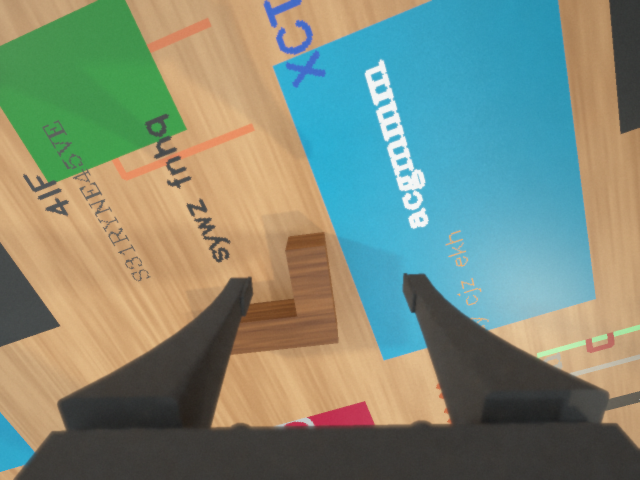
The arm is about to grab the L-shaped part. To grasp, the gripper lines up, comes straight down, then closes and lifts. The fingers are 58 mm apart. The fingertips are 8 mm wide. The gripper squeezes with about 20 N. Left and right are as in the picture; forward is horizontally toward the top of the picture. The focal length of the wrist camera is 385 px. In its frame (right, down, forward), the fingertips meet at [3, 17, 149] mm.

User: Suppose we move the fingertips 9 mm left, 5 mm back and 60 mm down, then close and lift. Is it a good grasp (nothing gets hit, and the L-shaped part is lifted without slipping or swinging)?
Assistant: Yes
